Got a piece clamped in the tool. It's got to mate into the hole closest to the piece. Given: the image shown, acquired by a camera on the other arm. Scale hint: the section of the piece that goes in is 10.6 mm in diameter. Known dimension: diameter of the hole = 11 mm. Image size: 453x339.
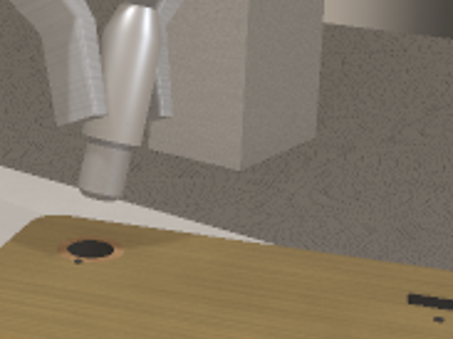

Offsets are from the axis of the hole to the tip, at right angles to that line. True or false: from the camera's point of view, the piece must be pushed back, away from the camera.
False
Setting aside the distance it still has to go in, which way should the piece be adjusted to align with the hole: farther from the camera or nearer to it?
Nearer
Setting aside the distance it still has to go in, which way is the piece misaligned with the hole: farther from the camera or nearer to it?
Farther
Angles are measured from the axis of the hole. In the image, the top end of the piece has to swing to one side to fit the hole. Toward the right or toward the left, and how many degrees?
Toward the left, 11°
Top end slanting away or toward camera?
away
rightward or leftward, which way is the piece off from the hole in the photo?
rightward
